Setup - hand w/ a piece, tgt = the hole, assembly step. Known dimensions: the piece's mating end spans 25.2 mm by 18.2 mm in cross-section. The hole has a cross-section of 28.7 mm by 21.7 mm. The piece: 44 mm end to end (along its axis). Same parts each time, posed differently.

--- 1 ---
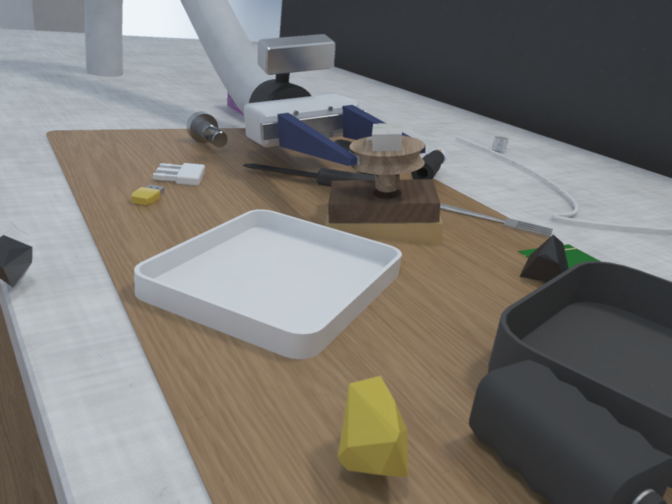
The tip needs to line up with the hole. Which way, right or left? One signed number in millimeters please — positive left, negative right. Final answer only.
0.2

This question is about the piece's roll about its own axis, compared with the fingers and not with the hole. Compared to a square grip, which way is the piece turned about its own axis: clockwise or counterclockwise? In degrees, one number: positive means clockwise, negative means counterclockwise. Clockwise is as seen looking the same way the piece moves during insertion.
32

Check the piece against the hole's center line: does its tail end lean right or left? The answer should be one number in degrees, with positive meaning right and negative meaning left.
-1

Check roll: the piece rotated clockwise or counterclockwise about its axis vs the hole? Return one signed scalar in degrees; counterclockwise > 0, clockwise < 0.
-2

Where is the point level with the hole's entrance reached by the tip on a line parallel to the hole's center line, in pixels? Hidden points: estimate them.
(387, 194)

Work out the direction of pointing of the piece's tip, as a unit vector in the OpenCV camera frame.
[0.04, 0.90, 0.43]

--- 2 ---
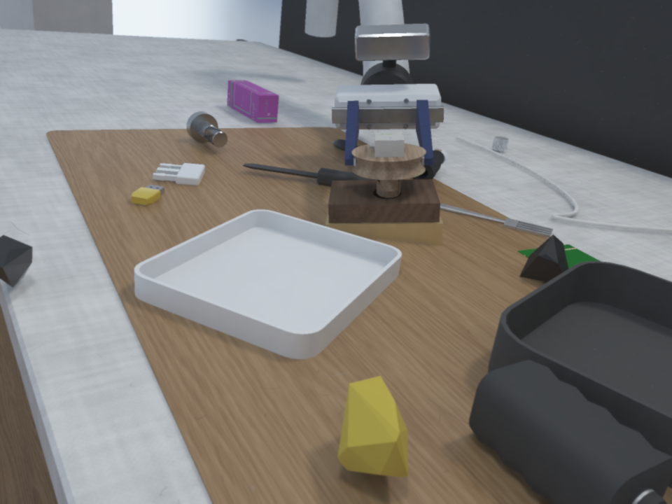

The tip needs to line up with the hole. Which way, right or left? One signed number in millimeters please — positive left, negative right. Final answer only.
1.1

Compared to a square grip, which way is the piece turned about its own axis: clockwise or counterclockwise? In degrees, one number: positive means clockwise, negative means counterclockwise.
-1

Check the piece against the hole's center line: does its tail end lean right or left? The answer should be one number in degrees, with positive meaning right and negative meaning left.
0

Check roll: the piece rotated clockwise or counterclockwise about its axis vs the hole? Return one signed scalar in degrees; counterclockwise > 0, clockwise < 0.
0

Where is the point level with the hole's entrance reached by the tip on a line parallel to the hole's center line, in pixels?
(388, 192)

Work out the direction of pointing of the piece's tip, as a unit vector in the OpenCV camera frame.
[0.03, 0.91, 0.40]

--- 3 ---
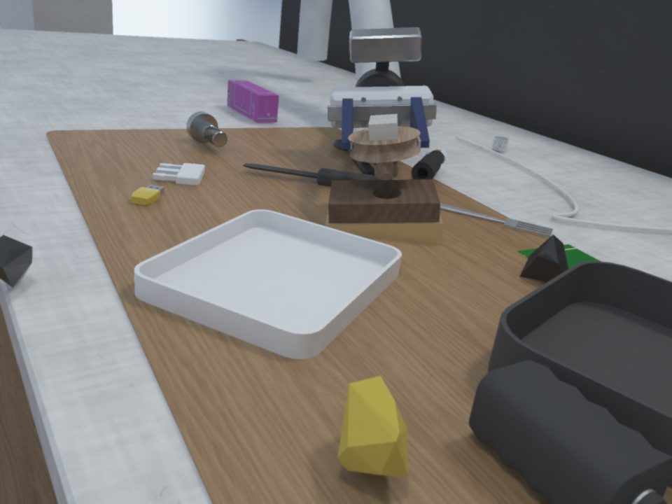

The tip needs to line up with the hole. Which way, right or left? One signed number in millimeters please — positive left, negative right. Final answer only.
-0.5

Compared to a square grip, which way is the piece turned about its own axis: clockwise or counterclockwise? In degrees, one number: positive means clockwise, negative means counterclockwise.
3

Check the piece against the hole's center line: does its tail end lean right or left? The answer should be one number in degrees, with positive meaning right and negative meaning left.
-3

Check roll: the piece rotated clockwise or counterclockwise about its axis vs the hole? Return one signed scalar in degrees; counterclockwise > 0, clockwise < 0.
-3

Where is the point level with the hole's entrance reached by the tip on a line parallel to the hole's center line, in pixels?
(386, 185)

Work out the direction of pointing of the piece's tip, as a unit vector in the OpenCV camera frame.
[0.09, 0.91, 0.41]

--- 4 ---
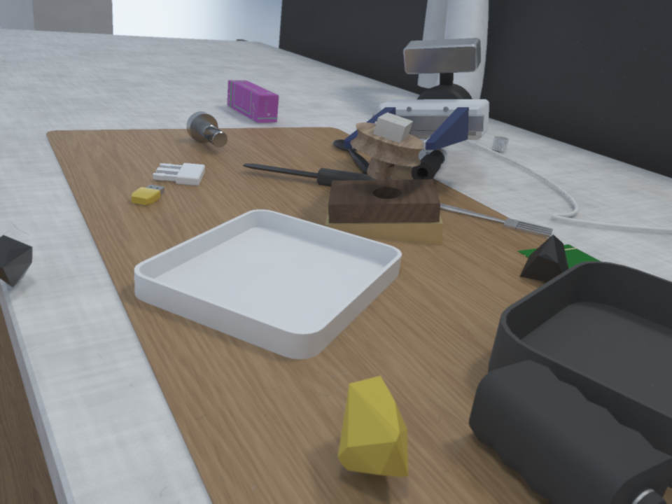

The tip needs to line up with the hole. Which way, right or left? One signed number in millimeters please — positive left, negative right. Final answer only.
-6.5

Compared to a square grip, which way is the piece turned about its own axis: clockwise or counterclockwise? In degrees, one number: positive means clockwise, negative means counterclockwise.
-4

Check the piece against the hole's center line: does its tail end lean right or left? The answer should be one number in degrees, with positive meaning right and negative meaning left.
17

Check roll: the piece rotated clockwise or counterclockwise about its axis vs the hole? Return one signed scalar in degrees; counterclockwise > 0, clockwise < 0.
-15

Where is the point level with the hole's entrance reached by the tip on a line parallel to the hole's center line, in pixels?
(378, 191)

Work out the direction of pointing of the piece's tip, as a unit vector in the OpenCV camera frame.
[-0.26, 0.88, 0.40]
